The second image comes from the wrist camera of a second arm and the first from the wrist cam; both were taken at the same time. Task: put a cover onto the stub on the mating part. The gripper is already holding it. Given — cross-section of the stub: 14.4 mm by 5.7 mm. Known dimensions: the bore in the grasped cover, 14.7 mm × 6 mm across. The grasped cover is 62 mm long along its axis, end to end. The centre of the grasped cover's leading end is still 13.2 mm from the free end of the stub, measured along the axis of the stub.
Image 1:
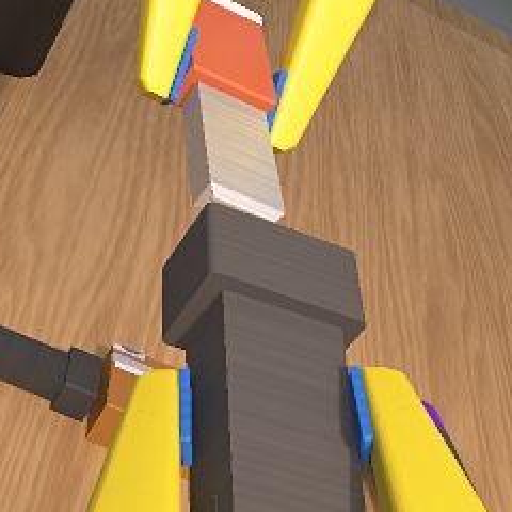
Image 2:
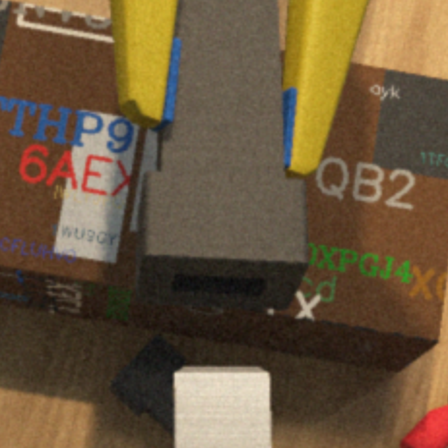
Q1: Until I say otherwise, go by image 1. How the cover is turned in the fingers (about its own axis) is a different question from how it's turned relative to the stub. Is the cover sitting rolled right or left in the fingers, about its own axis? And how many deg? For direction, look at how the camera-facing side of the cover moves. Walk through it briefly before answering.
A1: Across its leading end, its midline runs from (183, 235) to (329, 285)
Square in the fingers, that would run from (175, 261) to (341, 259)
So it's rolled about 27° right
=> 27 degrees right

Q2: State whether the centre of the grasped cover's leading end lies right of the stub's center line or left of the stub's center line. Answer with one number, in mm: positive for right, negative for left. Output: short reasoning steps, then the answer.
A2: Leading end at (258, 260), stub at (240, 215)
Gap along the axis ≈ 13.2 mm
Pushed straight on, it lands at (249, 205)
Its miss has a component of 10.4 px right
Scale that way ≈ 6.17 px/mm
Offset = 10.4 / 6.17 = 1.7 mm
=> 1.7

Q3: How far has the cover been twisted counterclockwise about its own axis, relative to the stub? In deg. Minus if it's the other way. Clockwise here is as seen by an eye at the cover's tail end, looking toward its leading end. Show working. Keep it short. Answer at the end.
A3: Across its leading end, its midline runs from (183, 235) to (329, 285)
Matched to the stub, that would run from (186, 230) to (325, 288)
So it's rolled about 4° counterclockwise
=> 4

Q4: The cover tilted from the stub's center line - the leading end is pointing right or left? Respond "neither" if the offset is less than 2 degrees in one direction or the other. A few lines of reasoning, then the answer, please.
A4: Leading end at (258, 260)
30 mm back along its center line: (270, 419)
If it were straight, that would be at (282, 410)
The difference has a component of 13.5 px left
At about 7.42 px/mm, that's 13.5 / 7.42 = 1.8 mm
Its tail end leans asin(1.8 / 30) = 3° that way, so its leading end points right
=> Right

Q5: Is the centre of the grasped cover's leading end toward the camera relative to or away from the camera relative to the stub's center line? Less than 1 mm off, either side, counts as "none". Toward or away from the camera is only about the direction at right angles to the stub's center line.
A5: Toward

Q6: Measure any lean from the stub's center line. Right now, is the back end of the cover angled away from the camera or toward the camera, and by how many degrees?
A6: Away from the camera, 3 degrees

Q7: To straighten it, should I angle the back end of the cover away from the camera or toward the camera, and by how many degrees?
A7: Toward the camera, 3 degrees
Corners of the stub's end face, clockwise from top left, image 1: (214, 196), (274, 222), (265, 233), (205, 209)
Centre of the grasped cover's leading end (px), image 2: (219, 285)
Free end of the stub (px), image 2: (220, 369)
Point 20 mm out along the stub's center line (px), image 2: (218, 251)
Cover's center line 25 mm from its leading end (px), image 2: (218, 148)
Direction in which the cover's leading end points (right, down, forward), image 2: [-0.02, 0.95, -0.31]
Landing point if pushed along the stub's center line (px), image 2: (220, 365)
